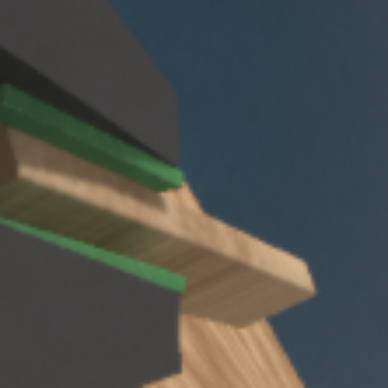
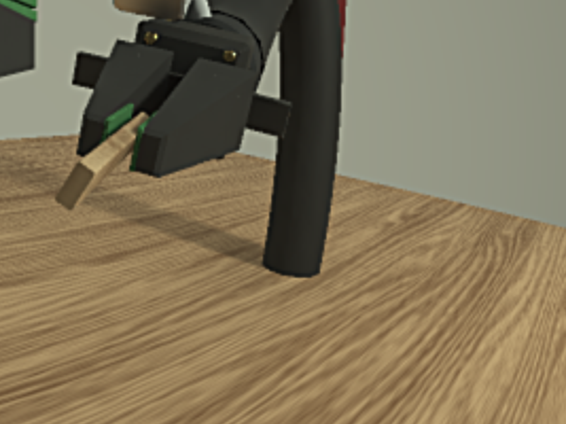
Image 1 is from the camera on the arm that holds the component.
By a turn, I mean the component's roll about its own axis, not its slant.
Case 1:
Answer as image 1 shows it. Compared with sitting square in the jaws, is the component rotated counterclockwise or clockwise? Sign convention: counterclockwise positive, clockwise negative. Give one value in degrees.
20
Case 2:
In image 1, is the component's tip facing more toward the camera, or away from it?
Away
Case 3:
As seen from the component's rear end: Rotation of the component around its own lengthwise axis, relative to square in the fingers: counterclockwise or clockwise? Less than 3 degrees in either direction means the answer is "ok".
Counterclockwise
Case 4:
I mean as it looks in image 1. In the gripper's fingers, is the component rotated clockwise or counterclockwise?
Counterclockwise
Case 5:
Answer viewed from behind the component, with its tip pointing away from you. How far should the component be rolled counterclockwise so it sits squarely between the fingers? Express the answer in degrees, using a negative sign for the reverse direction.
-20
